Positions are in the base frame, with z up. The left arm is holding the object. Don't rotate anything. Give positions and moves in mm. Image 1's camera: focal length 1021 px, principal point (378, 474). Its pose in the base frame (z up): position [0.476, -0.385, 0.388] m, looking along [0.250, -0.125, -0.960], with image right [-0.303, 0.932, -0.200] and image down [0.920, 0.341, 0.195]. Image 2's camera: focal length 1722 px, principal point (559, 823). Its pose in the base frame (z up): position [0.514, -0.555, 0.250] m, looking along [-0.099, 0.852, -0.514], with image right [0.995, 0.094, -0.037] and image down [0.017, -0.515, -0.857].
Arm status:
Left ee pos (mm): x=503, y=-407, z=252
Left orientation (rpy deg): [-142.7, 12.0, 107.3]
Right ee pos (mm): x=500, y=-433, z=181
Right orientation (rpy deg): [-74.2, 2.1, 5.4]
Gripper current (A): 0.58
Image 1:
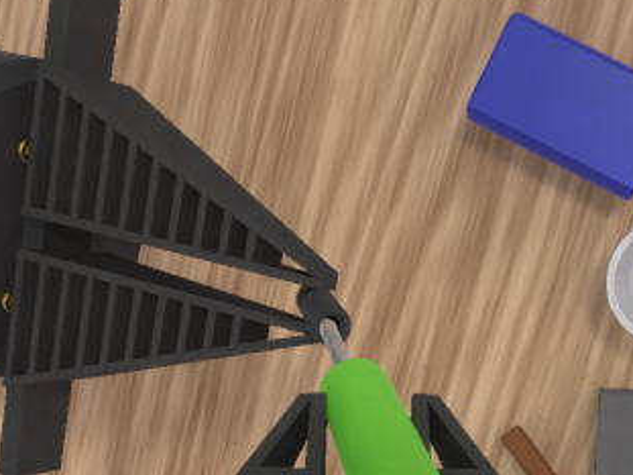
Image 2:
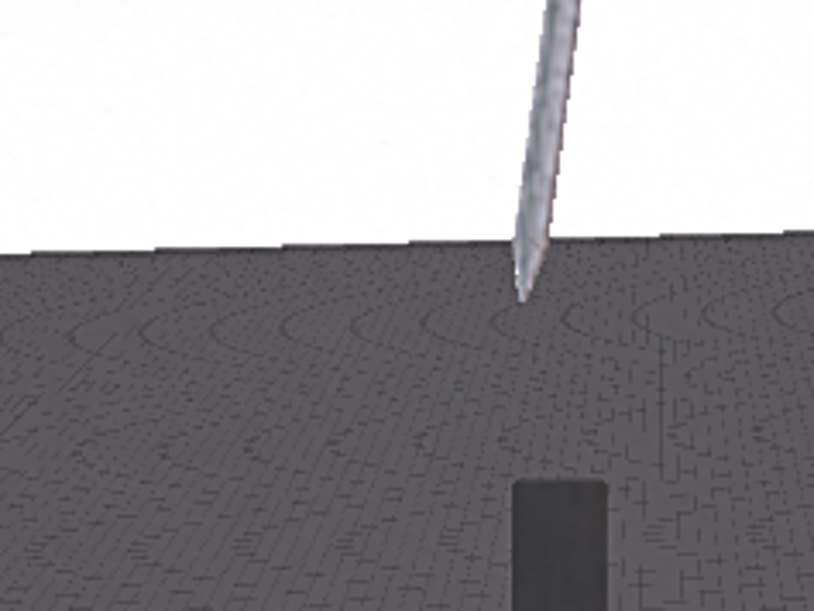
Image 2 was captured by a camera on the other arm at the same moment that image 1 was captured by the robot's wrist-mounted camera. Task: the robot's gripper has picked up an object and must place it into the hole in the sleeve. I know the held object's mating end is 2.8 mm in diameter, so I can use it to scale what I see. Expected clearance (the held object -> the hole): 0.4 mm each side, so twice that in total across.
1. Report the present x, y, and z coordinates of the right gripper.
x=500, y=-433, z=181
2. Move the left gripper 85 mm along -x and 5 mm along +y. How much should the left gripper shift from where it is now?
x=-85, y=5, z=0
